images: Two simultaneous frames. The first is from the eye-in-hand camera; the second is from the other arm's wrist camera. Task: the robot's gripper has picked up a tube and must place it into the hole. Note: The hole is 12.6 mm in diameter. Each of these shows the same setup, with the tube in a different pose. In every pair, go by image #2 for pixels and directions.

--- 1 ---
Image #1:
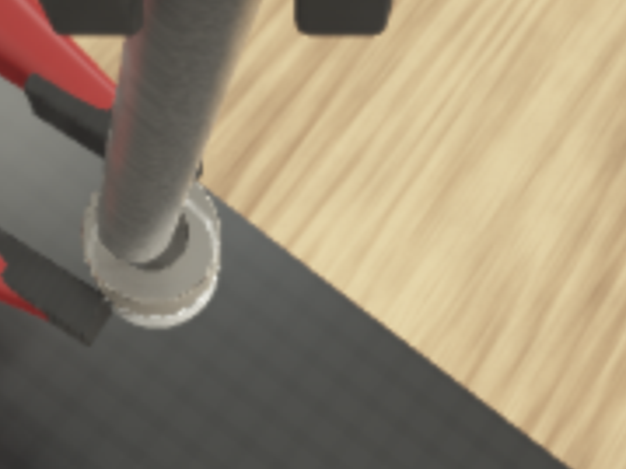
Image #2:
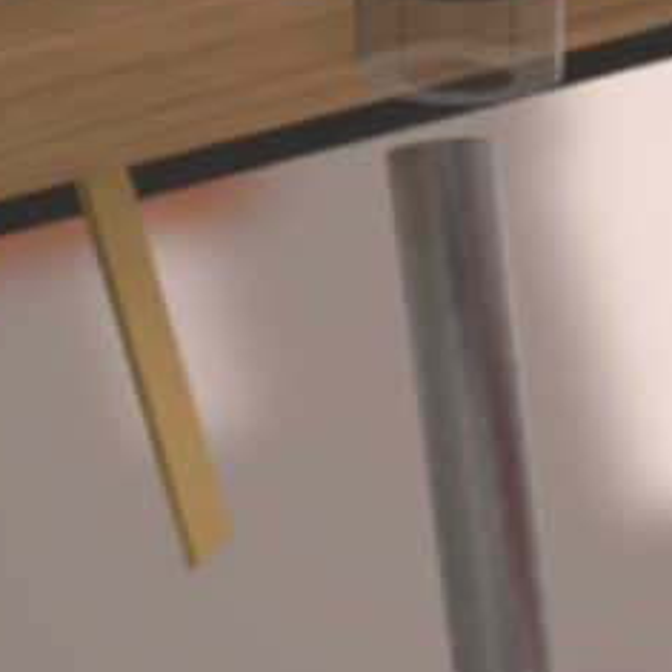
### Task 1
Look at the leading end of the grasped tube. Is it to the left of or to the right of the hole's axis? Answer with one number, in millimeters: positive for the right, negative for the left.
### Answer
-2.0
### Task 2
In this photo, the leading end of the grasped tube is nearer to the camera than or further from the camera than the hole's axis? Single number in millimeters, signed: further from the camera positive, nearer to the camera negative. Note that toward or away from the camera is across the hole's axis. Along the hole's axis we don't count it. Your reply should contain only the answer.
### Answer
-1.3
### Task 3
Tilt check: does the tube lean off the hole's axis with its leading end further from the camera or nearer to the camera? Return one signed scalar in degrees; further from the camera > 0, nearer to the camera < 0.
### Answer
-5
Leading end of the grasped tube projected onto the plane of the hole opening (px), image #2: [440, 73]

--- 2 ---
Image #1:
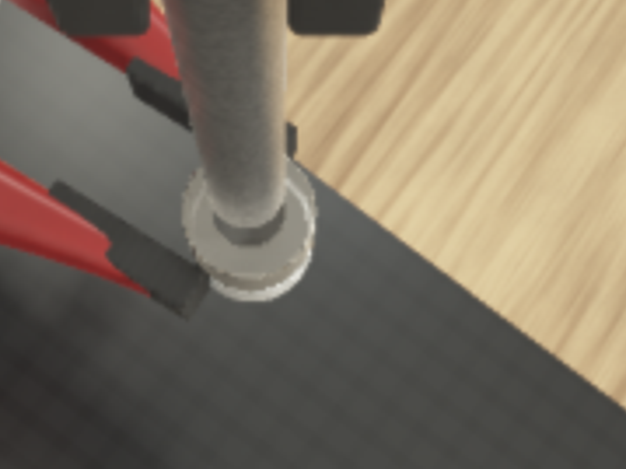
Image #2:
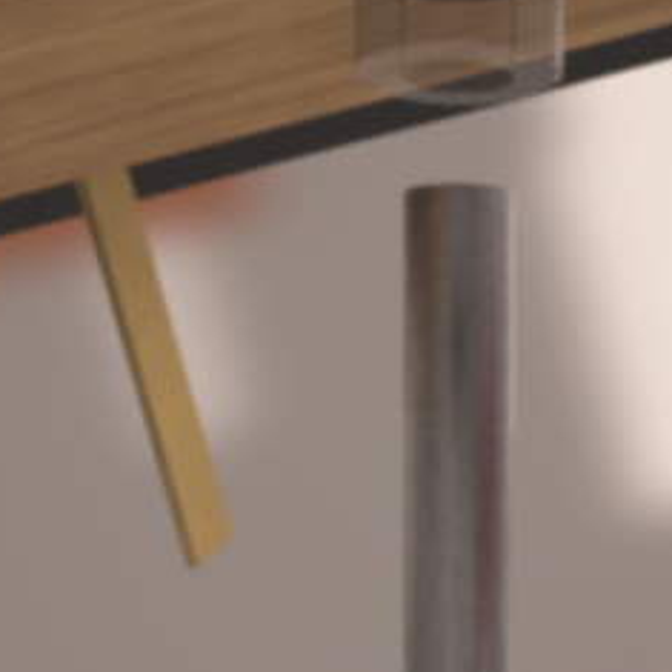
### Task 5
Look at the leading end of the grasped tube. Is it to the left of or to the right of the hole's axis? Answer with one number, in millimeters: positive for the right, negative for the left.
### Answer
0.0
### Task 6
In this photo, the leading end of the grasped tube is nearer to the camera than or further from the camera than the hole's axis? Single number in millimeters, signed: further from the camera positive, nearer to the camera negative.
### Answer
0.0
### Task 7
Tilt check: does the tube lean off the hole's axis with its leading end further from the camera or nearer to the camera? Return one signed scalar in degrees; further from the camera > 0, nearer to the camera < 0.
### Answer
0
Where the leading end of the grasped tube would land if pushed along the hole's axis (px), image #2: [458, 77]

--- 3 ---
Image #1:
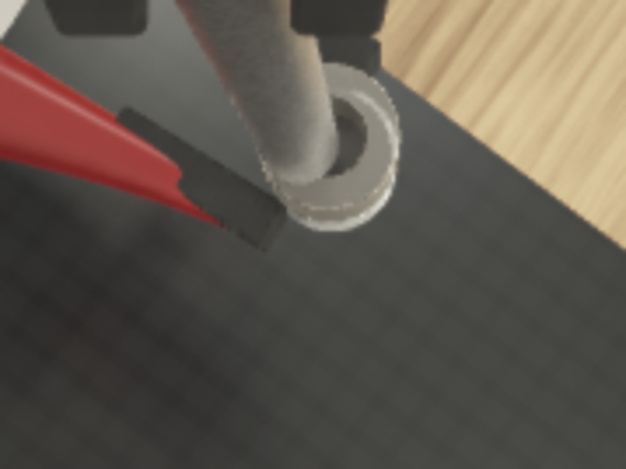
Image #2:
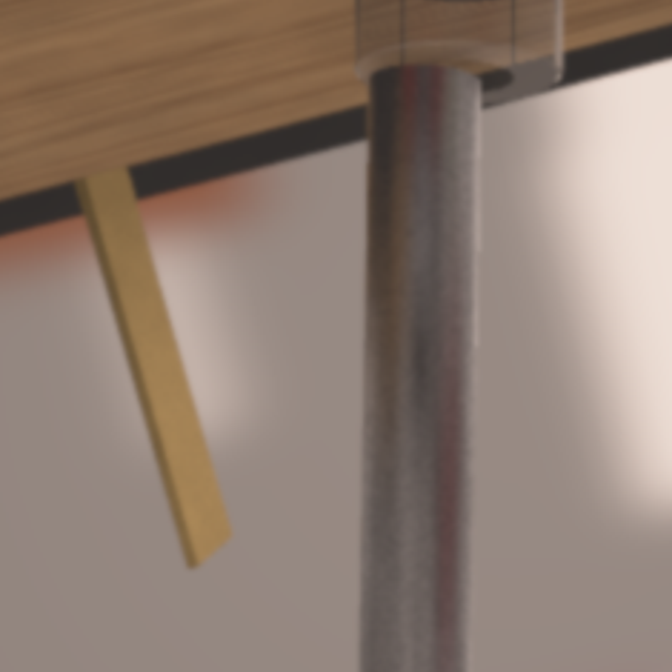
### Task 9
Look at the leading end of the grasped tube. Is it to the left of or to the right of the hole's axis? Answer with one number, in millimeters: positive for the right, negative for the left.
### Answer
-3.7
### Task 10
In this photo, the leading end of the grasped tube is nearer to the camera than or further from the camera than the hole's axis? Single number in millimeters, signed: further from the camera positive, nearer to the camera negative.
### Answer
-2.6
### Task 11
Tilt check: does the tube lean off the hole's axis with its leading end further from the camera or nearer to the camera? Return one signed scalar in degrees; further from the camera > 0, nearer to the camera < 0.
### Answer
1
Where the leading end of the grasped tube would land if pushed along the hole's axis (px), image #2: [424, 69]

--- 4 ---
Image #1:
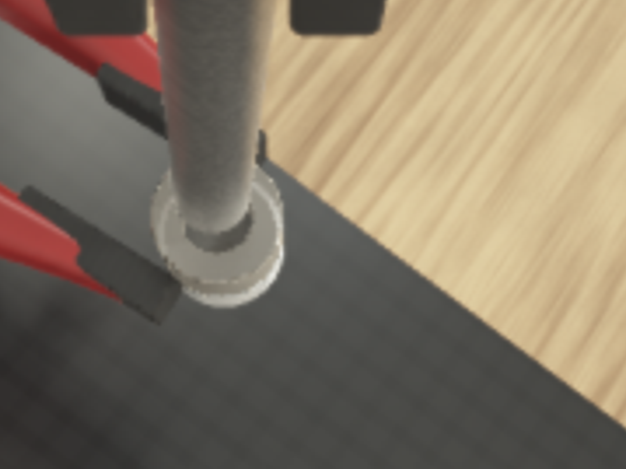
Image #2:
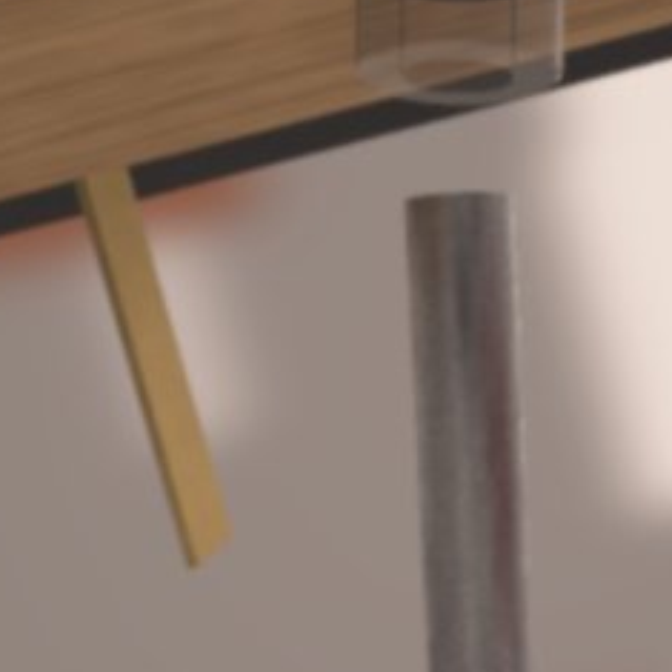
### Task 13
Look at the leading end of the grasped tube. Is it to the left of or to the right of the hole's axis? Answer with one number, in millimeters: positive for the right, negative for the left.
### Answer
0.0
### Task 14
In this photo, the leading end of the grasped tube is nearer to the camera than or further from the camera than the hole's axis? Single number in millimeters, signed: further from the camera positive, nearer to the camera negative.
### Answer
0.0
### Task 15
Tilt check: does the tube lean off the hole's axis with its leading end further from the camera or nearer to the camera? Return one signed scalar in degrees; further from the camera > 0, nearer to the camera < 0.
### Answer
-3
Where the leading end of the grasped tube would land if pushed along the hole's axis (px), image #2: [458, 77]

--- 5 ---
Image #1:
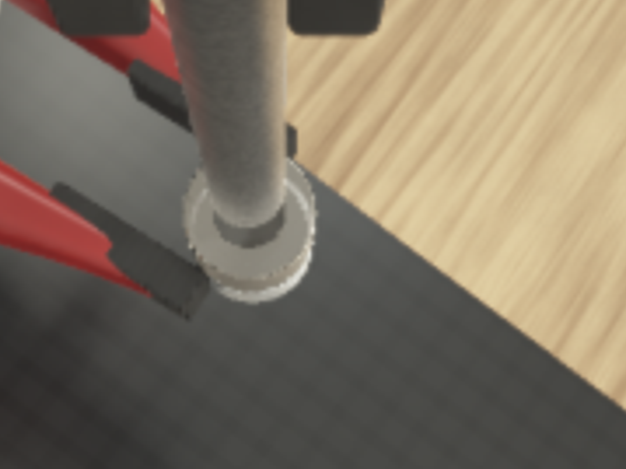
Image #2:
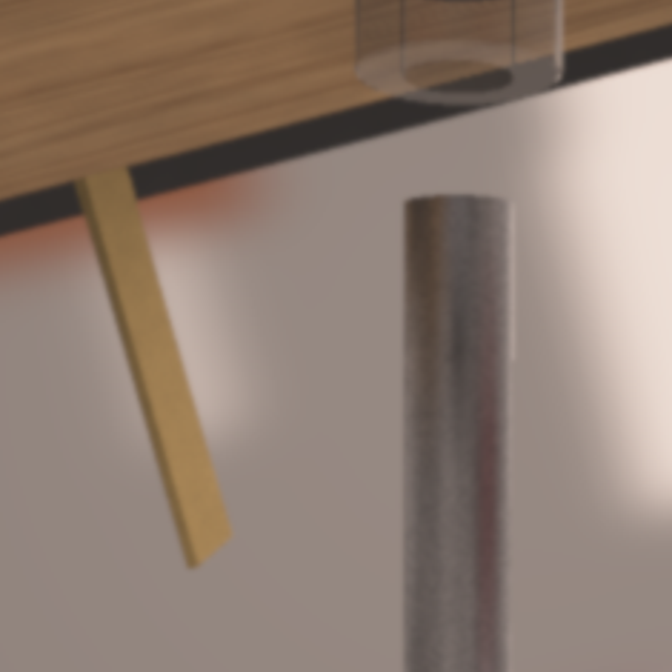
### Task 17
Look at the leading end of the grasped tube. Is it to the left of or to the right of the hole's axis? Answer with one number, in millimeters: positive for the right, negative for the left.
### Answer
0.0
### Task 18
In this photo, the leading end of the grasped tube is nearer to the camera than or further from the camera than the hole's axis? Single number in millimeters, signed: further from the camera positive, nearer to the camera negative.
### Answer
0.0
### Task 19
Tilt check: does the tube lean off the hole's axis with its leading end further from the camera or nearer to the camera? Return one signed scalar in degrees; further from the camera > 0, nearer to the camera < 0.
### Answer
0
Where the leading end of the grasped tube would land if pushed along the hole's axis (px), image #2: [458, 77]

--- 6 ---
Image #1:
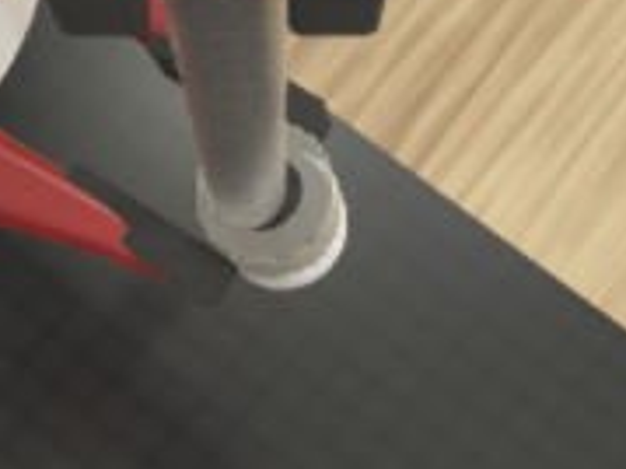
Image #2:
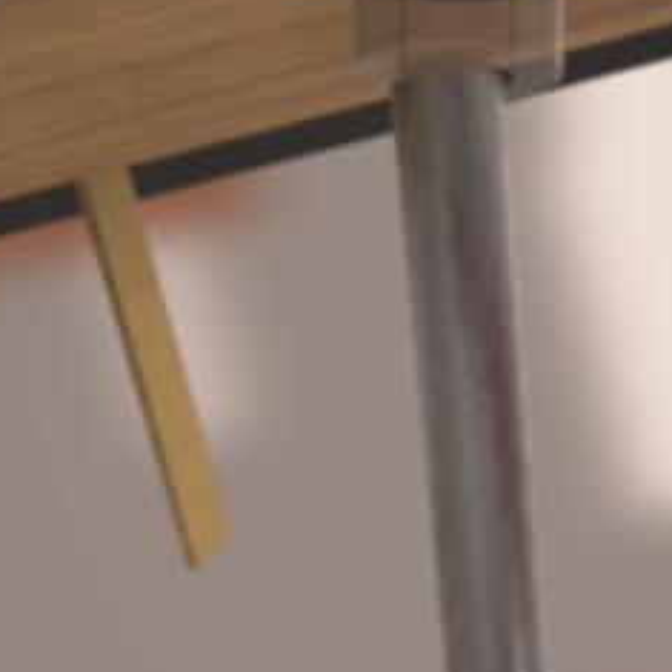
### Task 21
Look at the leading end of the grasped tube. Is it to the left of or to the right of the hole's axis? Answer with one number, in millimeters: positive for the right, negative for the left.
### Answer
-1.5
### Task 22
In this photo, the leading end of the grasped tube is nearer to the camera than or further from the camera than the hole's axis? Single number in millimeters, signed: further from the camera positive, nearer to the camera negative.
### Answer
-2.0
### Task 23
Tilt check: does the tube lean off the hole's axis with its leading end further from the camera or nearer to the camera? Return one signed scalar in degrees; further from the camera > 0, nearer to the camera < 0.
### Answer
-6
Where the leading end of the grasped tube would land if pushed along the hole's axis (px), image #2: [445, 72]
